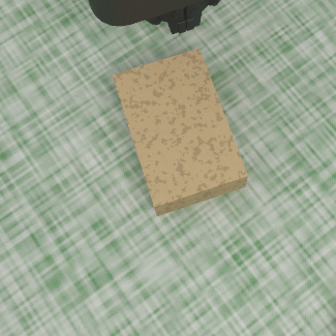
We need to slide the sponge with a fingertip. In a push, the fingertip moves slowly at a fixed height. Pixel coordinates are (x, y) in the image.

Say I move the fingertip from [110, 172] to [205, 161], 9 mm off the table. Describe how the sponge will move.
It slides, and turns counterclockwise by about 45° (seen from above).
